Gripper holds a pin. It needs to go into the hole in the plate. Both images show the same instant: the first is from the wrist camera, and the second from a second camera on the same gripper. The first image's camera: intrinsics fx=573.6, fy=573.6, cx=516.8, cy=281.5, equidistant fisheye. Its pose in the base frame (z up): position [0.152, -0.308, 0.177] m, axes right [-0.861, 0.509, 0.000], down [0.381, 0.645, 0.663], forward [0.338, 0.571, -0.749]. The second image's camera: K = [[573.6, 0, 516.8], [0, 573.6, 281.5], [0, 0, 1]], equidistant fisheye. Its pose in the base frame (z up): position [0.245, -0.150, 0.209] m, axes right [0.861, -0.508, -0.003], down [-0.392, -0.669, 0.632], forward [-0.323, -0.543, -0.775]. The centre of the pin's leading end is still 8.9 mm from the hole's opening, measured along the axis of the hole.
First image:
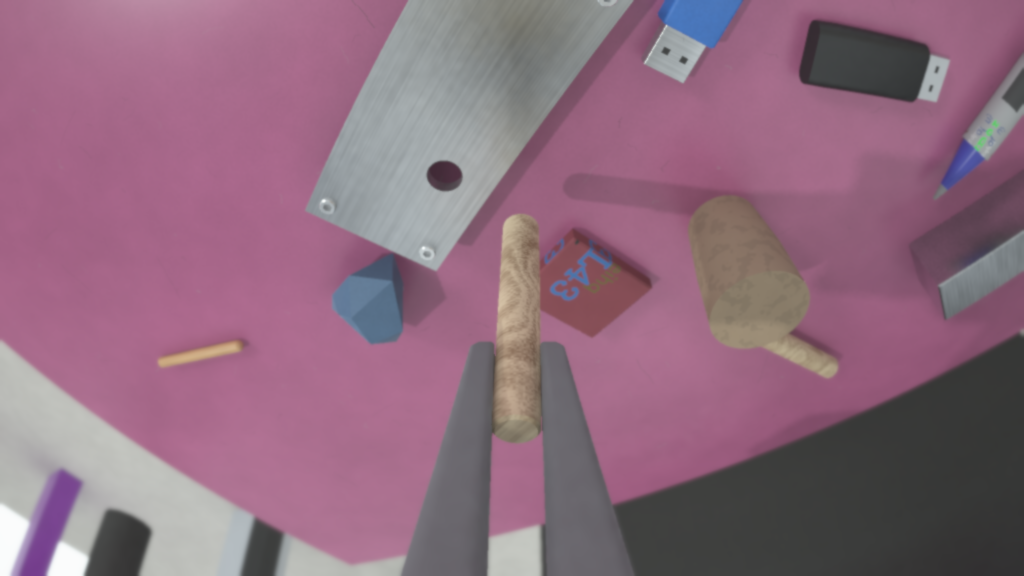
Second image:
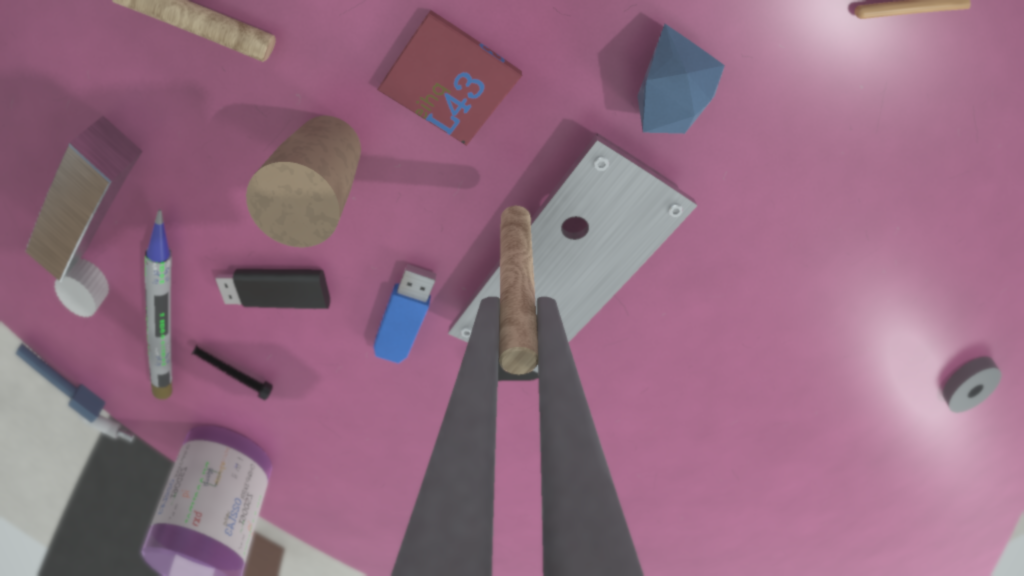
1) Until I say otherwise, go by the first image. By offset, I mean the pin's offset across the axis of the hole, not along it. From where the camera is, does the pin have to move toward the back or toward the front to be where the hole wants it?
front
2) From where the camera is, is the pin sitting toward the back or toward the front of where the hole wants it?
back
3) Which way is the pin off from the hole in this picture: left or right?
right
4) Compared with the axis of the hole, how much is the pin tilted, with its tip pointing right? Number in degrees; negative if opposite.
+1
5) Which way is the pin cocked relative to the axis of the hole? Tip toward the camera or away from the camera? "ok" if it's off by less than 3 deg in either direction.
ok
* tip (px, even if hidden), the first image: x=521, y=227
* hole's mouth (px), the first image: x=444, y=176
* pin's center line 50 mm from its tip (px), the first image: x=517, y=382
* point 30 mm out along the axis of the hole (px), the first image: x=430, y=247
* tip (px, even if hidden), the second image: x=515, y=217
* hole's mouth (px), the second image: x=575, y=228
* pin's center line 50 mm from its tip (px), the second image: x=518, y=328
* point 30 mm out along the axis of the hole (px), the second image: x=582, y=285
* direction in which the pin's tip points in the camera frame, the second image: [-0.02, -0.63, 0.78]
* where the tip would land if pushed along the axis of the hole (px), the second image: x=515, y=202
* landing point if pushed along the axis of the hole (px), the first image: x=520, y=207
